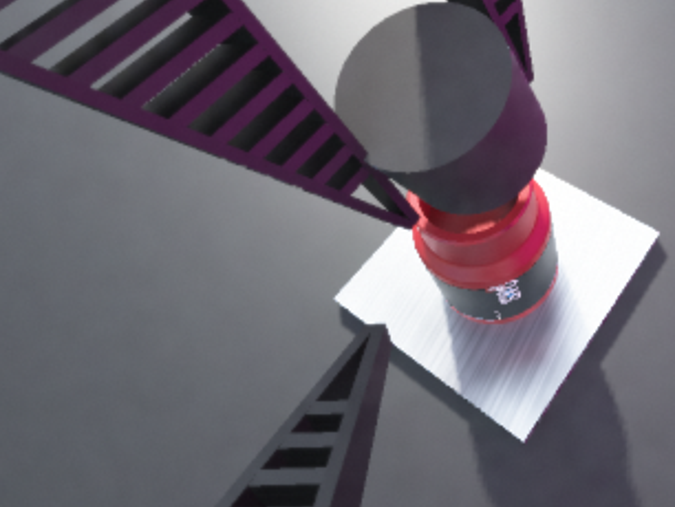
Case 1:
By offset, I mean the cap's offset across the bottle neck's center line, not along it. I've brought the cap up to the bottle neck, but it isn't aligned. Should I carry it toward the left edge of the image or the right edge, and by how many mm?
The left edge, 4.9 mm
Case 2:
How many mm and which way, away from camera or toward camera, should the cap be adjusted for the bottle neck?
4.0 mm toward the camera.
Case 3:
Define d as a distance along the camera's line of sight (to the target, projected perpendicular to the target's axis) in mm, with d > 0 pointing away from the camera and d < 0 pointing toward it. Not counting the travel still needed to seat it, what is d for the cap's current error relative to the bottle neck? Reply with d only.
4.0
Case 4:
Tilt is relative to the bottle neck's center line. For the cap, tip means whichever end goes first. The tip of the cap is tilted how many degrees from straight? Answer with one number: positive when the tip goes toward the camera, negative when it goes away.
-11°
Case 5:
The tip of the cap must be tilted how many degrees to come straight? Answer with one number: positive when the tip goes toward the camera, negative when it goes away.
+11°
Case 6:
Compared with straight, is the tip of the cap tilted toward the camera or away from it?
The tip is tilted 11° away from the camera.
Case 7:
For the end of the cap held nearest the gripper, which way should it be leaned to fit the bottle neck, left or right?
right
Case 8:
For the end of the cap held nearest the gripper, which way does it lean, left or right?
left
